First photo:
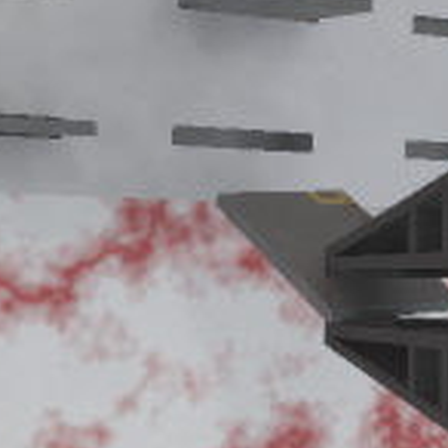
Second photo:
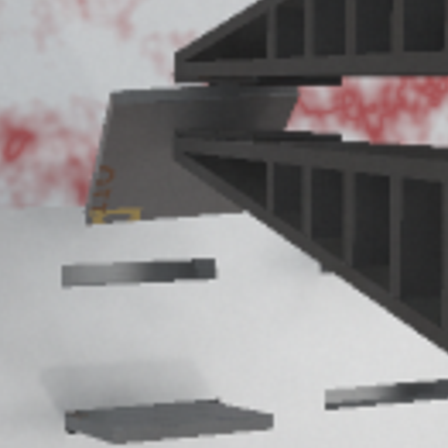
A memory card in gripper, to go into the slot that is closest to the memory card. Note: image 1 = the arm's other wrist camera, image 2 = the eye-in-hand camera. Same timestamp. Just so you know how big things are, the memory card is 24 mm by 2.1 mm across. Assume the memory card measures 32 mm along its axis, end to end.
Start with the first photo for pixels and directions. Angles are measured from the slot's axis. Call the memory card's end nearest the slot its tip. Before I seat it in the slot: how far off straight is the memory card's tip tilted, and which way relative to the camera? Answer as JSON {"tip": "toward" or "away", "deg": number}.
{"tip": "toward", "deg": 12}

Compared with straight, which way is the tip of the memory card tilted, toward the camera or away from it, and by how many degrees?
Toward the camera, 12°

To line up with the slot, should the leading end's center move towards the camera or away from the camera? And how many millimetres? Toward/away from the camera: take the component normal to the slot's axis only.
0.9 mm towards

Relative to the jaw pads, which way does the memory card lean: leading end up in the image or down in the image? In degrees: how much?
32 degrees up

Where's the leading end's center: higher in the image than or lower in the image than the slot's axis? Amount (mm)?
8.6 mm lower

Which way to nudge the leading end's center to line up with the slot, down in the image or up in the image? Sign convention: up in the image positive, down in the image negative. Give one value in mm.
8.6

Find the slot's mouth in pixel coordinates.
(244, 139)

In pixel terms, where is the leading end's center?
(280, 196)

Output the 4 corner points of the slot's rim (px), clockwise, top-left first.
(172, 124), (313, 133), (312, 153), (171, 145)

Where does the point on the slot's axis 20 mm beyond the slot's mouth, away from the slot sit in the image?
(298, 141)

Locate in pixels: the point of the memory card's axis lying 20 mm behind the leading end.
(350, 265)

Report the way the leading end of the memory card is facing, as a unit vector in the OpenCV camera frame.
[-0.55, -0.56, 0.62]

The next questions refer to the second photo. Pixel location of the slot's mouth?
(140, 272)

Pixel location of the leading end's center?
(168, 212)

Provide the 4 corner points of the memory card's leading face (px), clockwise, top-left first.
(84, 212), (247, 199), (250, 212), (86, 225)

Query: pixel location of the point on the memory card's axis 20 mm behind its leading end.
(191, 141)

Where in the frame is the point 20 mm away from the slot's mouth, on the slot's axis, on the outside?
(192, 273)

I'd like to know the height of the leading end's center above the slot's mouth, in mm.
13.3

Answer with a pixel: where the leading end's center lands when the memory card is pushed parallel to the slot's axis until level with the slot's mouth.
(134, 215)

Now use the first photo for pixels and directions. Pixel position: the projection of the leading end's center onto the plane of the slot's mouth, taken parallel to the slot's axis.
(245, 192)
